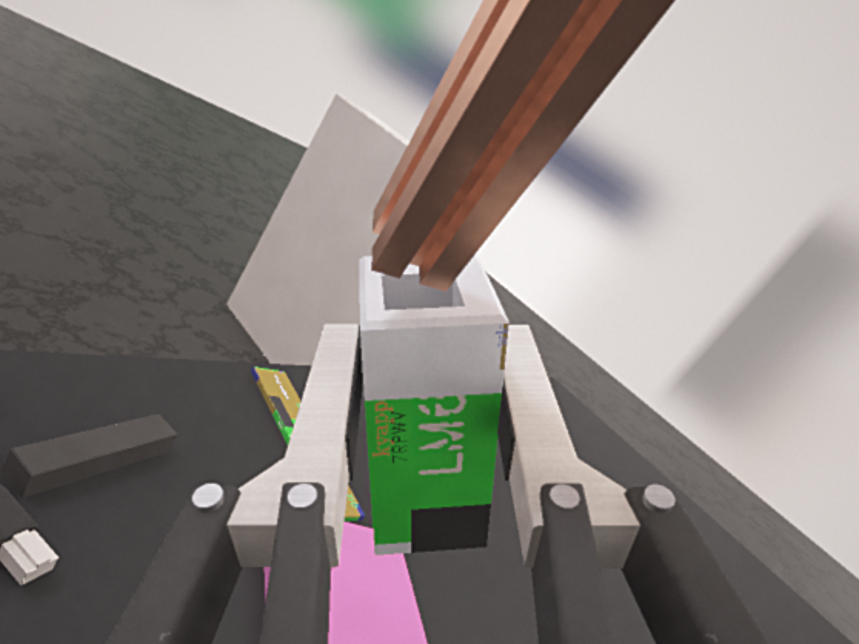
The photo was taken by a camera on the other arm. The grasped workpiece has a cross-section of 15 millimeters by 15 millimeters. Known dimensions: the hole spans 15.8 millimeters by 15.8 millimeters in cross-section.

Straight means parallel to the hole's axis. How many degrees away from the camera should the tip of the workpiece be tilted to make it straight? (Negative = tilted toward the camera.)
-23.8°
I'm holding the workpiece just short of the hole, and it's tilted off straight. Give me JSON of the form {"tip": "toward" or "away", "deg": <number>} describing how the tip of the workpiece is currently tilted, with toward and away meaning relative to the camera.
{"tip": "away", "deg": 23.8}
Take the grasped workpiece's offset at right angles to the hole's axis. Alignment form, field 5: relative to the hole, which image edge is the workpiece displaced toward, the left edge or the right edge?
Left edge
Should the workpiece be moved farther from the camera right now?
Yes
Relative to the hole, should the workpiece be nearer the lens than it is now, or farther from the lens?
Farther
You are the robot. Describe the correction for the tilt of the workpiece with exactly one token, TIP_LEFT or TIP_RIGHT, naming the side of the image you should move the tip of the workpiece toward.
TIP_RIGHT
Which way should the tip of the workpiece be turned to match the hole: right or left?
Right
